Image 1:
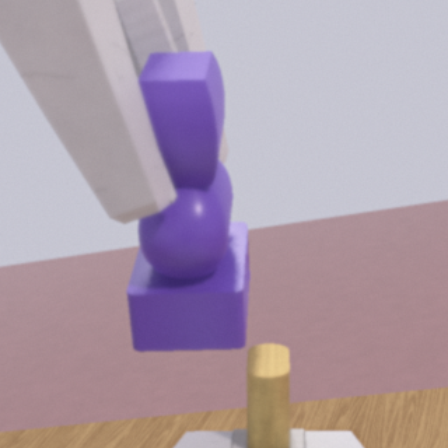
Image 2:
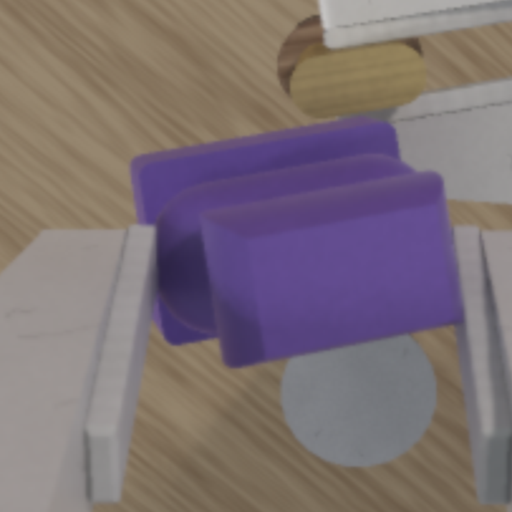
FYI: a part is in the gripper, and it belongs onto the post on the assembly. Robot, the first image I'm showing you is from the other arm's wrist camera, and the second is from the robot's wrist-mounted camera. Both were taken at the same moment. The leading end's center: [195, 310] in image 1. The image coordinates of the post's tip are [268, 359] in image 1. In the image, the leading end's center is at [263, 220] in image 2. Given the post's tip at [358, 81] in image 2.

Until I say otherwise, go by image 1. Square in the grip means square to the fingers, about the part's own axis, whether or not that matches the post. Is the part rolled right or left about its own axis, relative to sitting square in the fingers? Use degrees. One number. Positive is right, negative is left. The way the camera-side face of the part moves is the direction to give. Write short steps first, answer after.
Across its leading end, its midline runs from [142, 312] to [248, 309]
Square in the fingers, that would run from [144, 308] to [247, 313]
So it's rolled about 9° right
So: +9

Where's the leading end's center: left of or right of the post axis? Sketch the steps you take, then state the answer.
Leading end at [195, 310], post at [268, 359]
Gap along the axis ≈ 3.9 mm
Pushed straight on, it lands at [195, 334]
Its miss has a component of 72.0 px left
Scale that way ≈ 6.53 px/mm
Offset = 72.0 / 6.53 = 11.0 mm
So: Left

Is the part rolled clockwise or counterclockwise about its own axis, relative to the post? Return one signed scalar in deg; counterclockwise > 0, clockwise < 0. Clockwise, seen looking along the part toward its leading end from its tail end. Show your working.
Across its leading end, its midline runs from [142, 312] to [248, 309]
Matched to the post, that would run from [142, 312] to [248, 309]
So it's rolled about 0°
So: 0

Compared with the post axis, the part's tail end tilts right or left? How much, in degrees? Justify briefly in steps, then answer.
Leading end at [195, 310]
30 mm back along its center line: [181, 129]
If it were straight, that would be at [190, 120]
The difference has a component of 7.5 px left
At about 6.82 px/mm, that's 7.5 / 6.82 = 1.1 mm
Its tail end leans asin(1.1 / 30) = 2° that way, so its leading end points right
So: Left, 2 degrees

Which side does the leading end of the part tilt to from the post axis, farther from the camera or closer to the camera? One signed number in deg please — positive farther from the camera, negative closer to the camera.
+11

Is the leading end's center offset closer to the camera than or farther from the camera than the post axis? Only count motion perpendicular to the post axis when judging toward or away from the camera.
Farther

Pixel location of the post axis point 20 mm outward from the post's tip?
[267, 227]

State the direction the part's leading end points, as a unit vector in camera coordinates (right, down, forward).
[0.03, 0.90, 0.44]

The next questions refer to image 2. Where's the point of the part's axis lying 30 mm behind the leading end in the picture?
[326, 263]

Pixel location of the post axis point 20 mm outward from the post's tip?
[363, 91]

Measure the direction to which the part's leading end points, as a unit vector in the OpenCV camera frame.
[-0.19, 0.05, 0.98]

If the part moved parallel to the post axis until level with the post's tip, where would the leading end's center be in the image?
[265, 215]

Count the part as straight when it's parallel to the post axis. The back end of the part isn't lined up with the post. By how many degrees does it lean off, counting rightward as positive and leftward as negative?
+12°
